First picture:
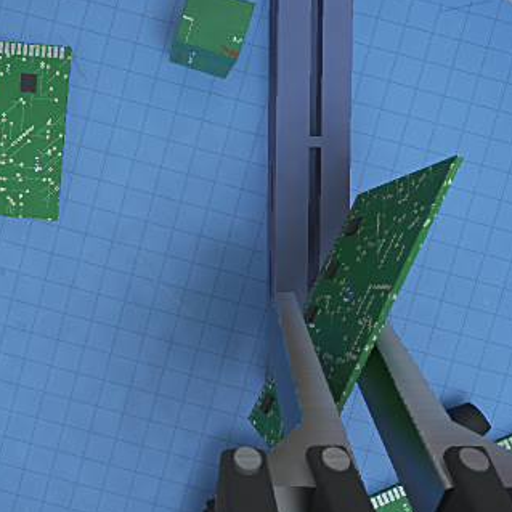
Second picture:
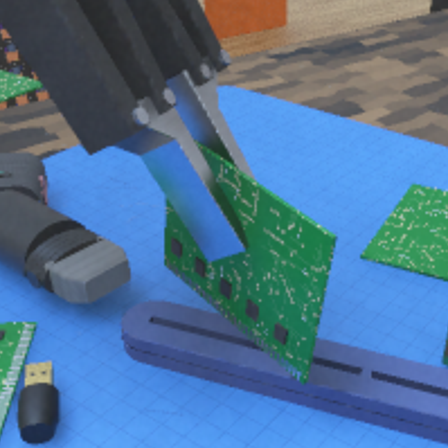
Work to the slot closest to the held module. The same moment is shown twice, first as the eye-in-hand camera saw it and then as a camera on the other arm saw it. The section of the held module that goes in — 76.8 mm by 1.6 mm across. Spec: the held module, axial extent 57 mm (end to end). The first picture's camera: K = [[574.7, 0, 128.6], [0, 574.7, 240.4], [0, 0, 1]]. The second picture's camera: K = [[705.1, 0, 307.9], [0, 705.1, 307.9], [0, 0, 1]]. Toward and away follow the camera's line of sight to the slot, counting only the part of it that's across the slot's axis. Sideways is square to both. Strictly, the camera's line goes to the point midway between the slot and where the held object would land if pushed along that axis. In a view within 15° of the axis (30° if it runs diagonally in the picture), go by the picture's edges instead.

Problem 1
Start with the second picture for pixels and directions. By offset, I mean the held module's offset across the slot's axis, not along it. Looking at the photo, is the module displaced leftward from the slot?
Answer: Yes
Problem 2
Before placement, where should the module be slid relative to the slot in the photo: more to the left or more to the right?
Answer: It should be slid more to the right.
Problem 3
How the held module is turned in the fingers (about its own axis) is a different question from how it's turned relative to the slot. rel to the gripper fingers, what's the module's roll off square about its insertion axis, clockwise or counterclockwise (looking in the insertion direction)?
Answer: clockwise
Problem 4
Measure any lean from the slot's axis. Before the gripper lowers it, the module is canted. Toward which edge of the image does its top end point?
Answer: Right
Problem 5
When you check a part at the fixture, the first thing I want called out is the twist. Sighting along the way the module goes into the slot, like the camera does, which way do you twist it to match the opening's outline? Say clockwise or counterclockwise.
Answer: counterclockwise
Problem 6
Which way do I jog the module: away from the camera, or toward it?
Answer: toward
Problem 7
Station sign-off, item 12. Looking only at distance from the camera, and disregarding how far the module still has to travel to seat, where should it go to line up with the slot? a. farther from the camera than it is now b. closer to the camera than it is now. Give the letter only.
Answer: b
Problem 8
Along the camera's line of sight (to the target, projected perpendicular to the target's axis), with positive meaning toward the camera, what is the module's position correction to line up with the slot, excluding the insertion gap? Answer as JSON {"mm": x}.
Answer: {"mm": 7.6}
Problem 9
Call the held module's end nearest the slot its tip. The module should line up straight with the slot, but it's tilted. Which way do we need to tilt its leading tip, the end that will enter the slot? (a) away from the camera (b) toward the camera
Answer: b
